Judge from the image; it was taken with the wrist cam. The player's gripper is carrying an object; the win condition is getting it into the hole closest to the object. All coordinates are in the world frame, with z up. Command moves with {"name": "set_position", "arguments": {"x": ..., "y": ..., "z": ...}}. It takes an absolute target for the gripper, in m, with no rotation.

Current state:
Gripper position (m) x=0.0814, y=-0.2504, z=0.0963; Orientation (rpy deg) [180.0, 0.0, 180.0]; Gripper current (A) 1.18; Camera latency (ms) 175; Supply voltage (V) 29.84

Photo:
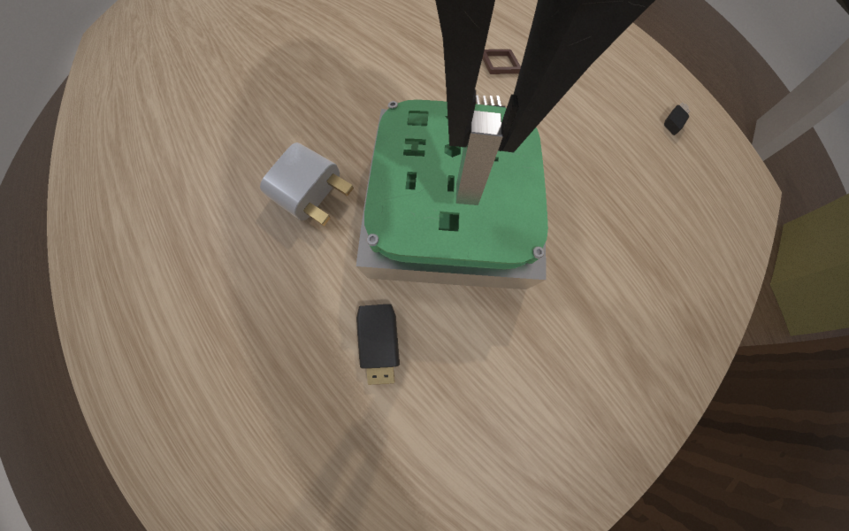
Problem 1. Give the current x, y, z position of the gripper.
x=0.0814, y=-0.2504, z=0.0963
